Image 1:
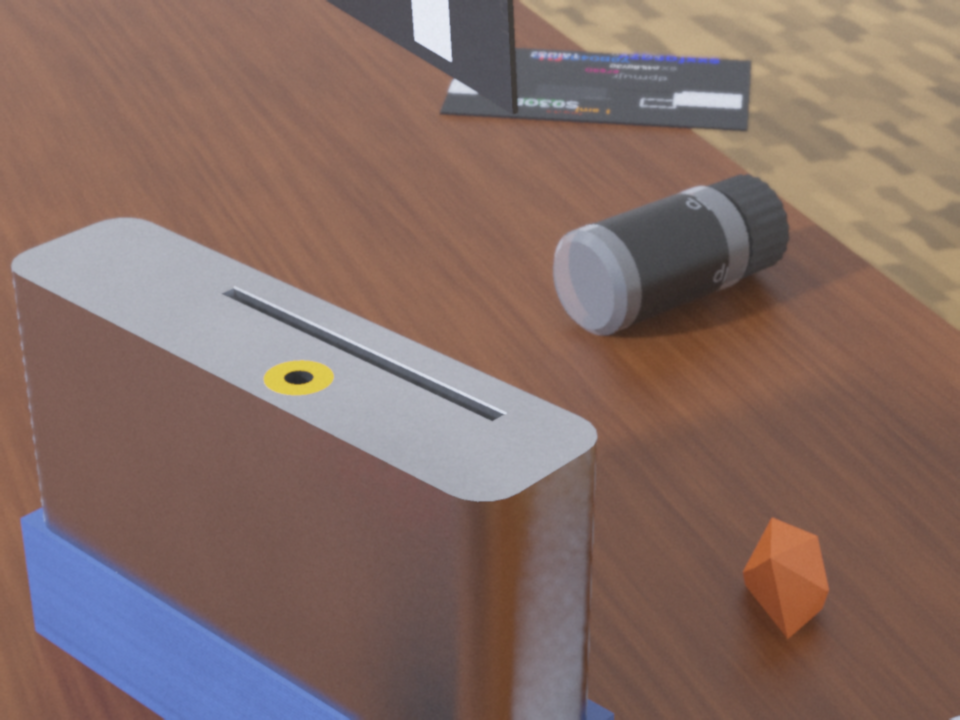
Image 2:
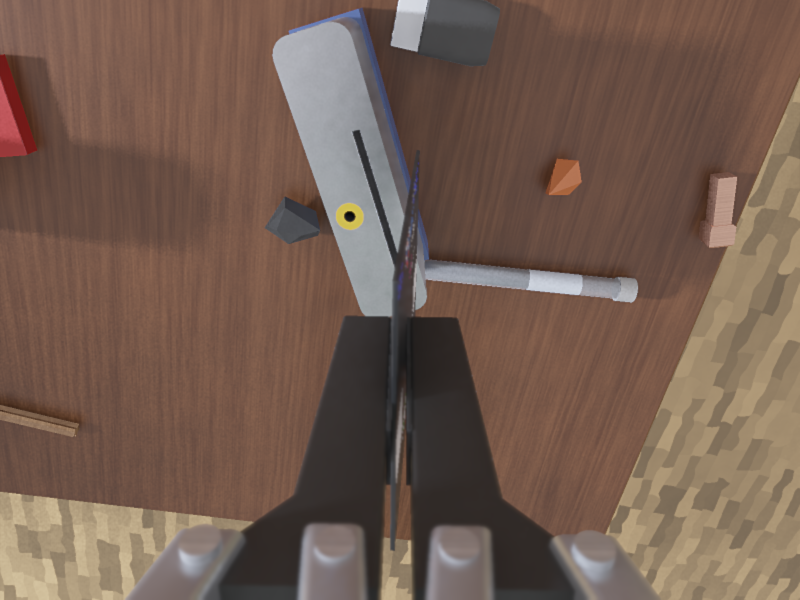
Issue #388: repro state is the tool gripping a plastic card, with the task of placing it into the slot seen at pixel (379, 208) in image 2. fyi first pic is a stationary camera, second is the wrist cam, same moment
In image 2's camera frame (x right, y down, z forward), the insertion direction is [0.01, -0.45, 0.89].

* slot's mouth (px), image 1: (355, 349)
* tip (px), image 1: (411, 51)
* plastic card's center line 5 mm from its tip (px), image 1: (409, 17)
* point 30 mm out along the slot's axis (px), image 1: (348, 158)
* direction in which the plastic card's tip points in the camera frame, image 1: [0.05, 0.86, 0.51]
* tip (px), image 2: (415, 244)
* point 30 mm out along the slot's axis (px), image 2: (376, 238)
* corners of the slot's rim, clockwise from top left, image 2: (351, 131), (359, 129), (404, 276), (397, 278)
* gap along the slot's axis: 42.1 mm
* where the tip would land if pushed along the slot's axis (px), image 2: (413, 200)
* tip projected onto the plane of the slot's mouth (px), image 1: (416, 320)
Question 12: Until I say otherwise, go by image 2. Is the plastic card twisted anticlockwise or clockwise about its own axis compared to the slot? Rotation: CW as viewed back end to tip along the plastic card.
clockwise
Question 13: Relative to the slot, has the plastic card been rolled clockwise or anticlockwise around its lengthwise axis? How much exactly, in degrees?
clockwise, 17°
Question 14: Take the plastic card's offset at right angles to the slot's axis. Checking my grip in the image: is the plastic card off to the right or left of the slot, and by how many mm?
Right, 11.8 mm
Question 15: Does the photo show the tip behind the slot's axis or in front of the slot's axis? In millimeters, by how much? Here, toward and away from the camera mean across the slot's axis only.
in front, 3.5 mm
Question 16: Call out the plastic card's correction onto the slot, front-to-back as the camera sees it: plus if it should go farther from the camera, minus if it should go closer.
+3.5 mm
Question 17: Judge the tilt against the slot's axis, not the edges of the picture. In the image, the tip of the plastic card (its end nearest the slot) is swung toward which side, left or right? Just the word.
right
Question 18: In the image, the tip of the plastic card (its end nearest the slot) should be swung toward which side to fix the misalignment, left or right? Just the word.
left
